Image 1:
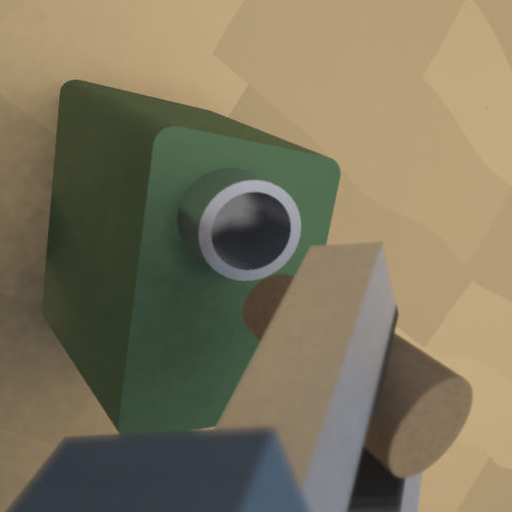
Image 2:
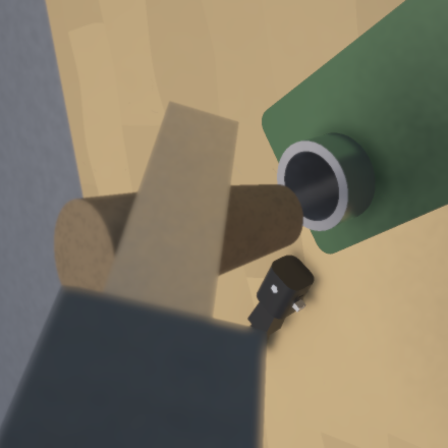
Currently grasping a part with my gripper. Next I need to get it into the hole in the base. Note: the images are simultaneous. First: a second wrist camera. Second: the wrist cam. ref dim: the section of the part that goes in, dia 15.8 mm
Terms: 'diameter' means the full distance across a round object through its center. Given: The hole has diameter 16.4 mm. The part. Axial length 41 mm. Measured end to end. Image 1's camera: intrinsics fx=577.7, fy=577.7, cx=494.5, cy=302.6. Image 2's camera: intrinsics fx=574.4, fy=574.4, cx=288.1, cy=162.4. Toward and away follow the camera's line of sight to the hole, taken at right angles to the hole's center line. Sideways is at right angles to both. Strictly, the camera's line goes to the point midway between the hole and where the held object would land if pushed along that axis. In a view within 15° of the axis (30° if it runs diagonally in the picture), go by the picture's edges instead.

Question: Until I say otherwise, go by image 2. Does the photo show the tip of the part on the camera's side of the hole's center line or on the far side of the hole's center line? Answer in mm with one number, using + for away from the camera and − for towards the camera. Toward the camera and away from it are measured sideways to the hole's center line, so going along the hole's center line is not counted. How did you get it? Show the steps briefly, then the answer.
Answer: Image 2: tip at [279, 215], hole at [310, 186]
Image 1: tip at [274, 304], hole at [253, 231]
Let g be the gap along the axis, d the offset away from image 2's camera, and s the offset downward in image 2
s ≈ 3.3 mm
In image 2 it looks 7.6 mm out along the axis: 0.69 g + 0.73 d - 0.01 s = 7.6
In image 1 it looks 9.0 mm across the axis (down is positive): -0.94 d + 0.34 s = 9.0
Solving: g = 19.9 mm, d = -8.4 mm
Final answer: -8.4

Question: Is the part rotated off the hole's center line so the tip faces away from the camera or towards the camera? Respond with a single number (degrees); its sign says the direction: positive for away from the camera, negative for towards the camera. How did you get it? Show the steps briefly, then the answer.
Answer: If it were straight, the part would be seen about 47° from end-on
It's seen about 44° from end-on
Its rear end leans 47 - 44 = 3° towards the camera, so its tip points away from the camera
Final answer: 3

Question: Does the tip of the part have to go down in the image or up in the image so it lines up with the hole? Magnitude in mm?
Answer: 3.3 mm up
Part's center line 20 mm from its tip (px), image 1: [344, 358]
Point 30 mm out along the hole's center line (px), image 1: [334, 282]
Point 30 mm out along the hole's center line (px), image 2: [208, 223]
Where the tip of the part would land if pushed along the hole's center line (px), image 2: [341, 190]
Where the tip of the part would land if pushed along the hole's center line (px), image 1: [226, 268]
